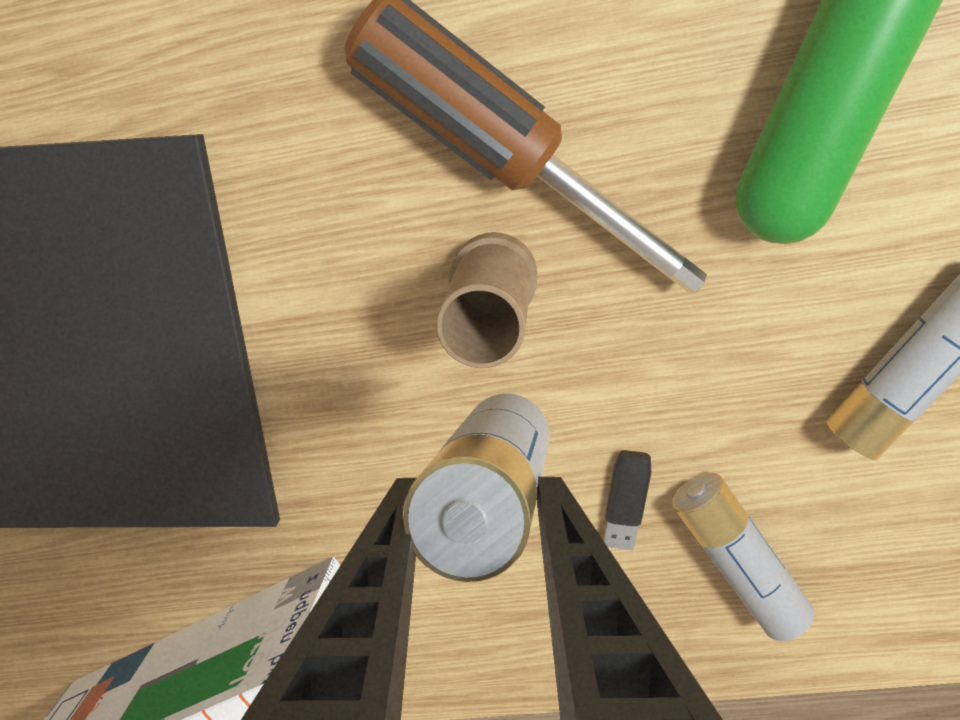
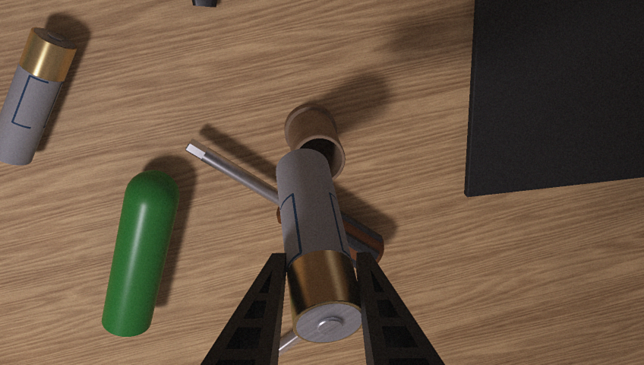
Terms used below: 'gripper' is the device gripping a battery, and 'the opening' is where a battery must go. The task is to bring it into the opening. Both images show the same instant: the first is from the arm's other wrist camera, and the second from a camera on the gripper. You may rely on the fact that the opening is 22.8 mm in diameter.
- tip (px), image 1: (507,434)
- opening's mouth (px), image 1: (480,327)
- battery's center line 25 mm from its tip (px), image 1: (496,457)
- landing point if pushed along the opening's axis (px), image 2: (296,136)
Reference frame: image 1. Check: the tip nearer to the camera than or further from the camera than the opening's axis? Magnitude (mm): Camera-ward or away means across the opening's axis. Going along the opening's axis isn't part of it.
10.5 mm further
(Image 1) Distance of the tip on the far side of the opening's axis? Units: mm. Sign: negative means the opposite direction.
10.5
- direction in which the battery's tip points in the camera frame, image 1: [0.13, -0.11, 0.99]
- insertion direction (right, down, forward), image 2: [-0.11, -0.40, 0.91]
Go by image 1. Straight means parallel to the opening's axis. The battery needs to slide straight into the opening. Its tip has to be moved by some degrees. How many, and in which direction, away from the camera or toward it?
16 degrees, toward the camera.
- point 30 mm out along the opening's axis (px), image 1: (469,369)
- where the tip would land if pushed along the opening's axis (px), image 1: (516,368)
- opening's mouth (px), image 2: (318,160)
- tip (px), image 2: (302,169)
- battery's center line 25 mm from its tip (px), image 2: (310,213)
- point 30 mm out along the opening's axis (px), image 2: (325,185)
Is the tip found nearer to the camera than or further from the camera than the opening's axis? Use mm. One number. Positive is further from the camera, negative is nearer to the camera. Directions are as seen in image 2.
-14.3
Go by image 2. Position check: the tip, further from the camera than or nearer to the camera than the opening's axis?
nearer
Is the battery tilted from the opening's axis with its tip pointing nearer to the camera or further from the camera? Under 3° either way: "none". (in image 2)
nearer
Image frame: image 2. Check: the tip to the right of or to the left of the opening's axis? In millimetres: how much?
7.8 mm left
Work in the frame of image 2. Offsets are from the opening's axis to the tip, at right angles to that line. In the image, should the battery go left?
No
